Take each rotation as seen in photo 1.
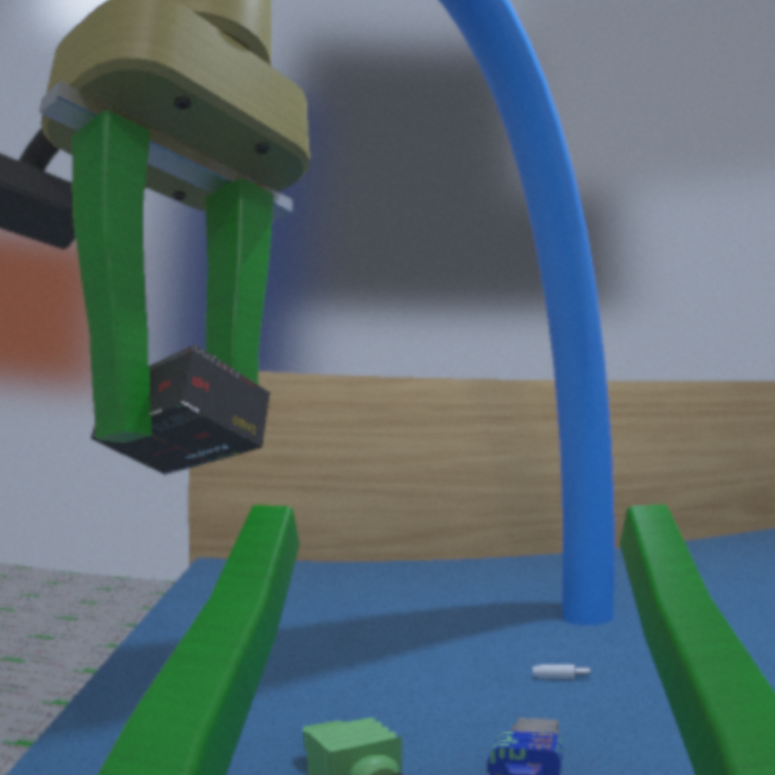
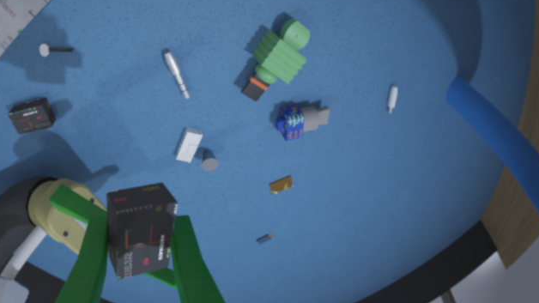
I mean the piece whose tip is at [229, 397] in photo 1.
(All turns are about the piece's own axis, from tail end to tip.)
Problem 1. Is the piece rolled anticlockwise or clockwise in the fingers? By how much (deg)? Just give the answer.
20° clockwise
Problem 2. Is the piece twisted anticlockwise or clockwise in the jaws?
clockwise
